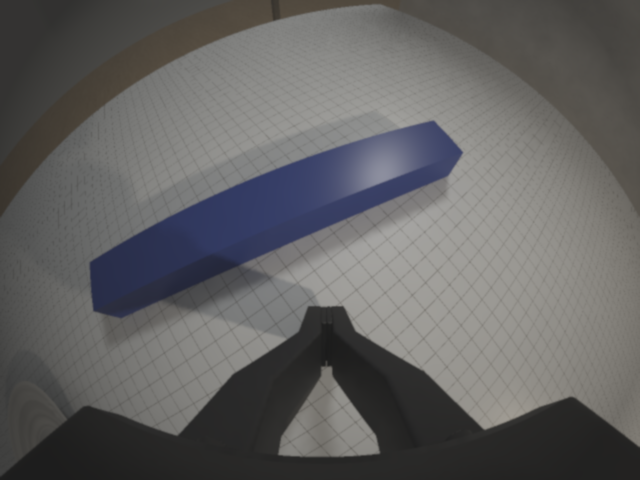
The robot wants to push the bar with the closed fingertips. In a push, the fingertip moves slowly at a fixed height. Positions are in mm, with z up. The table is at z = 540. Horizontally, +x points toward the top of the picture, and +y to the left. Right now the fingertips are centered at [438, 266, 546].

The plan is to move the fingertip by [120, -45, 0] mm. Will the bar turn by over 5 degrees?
Yes.
